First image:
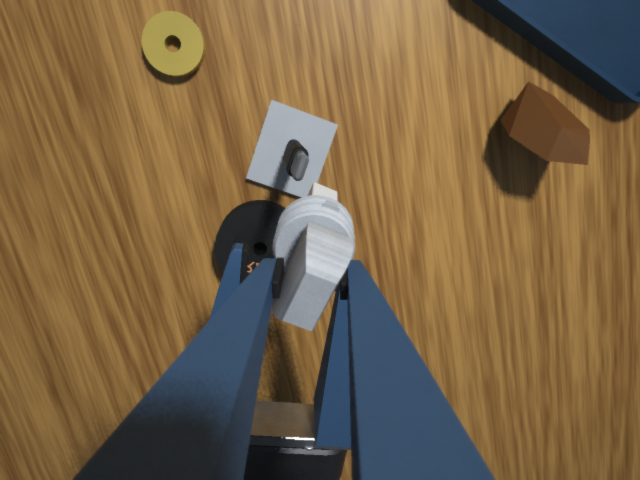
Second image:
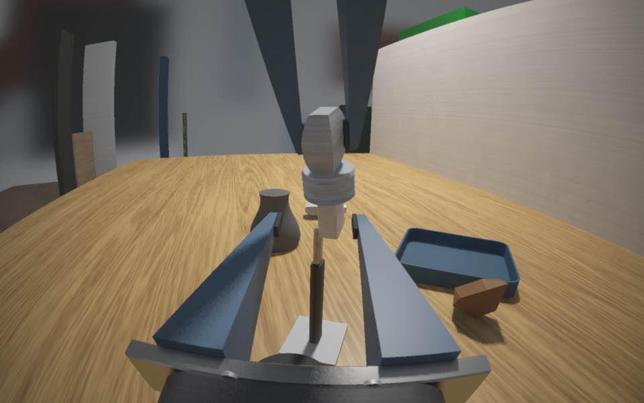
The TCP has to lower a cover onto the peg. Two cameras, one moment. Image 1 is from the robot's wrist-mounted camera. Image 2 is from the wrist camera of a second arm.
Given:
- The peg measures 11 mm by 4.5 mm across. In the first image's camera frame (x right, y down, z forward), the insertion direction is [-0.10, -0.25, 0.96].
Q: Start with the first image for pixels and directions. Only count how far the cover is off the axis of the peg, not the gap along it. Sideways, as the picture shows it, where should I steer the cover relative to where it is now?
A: Further left
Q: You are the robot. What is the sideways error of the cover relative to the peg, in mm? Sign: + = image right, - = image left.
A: +6 mm
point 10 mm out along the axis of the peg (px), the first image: (302, 171)
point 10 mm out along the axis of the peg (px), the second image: (319, 210)
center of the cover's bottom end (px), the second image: (332, 230)
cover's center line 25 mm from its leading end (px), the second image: (329, 190)
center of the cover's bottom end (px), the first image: (317, 204)
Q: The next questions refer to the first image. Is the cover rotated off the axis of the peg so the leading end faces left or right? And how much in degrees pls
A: 7° right
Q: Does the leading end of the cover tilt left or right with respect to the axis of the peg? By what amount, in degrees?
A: 7° right
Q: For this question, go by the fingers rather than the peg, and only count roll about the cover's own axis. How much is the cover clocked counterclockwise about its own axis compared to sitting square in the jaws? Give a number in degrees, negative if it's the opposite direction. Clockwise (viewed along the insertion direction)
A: -23
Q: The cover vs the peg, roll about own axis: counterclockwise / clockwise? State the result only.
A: clockwise
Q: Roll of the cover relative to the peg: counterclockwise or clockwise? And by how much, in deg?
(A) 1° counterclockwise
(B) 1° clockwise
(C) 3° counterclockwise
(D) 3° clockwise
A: D
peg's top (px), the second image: (318, 226)
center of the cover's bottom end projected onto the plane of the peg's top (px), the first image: (316, 203)
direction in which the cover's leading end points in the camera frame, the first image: [0.03, -0.47, 0.88]
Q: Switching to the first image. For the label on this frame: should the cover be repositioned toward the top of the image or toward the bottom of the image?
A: Top
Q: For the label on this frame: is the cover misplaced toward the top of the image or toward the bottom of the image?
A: Bottom
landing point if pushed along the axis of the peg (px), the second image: (332, 235)
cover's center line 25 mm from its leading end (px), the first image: (314, 233)
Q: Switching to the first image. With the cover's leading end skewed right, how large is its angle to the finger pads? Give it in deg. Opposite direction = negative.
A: 0
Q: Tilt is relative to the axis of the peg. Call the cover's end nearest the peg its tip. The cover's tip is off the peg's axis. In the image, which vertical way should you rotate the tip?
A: Down
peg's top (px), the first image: (300, 168)
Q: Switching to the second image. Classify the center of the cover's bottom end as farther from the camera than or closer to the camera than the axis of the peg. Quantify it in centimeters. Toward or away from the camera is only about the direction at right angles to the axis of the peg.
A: 1.3 cm closer
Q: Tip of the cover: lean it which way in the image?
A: Left
